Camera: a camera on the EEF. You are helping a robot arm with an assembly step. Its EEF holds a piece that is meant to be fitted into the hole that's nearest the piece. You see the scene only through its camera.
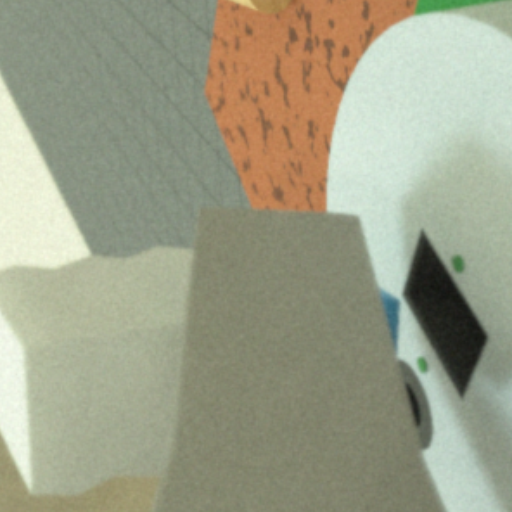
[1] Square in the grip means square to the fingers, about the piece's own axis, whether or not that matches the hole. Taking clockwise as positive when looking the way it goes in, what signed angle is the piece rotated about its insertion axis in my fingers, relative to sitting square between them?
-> -30.2°
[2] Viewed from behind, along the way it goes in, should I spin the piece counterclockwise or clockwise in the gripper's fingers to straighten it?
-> clockwise
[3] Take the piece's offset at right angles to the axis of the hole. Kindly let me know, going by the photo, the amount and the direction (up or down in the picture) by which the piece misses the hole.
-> Up, 1.8 mm
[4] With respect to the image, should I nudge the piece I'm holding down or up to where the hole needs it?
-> down
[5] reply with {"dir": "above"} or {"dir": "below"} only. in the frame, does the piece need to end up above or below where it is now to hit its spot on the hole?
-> {"dir": "below"}
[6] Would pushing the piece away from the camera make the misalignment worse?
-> Yes
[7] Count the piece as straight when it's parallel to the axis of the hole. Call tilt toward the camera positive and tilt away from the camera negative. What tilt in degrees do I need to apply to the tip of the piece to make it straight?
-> +8.0°
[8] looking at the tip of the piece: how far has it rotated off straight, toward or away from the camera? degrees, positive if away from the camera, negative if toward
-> +8.0°
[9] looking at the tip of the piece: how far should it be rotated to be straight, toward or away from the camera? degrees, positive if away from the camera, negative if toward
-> -8.0°
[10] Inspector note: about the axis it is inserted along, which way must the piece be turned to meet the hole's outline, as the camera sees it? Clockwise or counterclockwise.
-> clockwise
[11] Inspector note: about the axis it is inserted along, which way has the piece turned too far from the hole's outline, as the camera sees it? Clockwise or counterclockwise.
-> counterclockwise
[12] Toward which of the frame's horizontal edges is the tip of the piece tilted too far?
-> Toward the bottom edge
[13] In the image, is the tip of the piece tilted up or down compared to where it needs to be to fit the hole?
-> down
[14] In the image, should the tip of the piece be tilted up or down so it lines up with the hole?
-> up
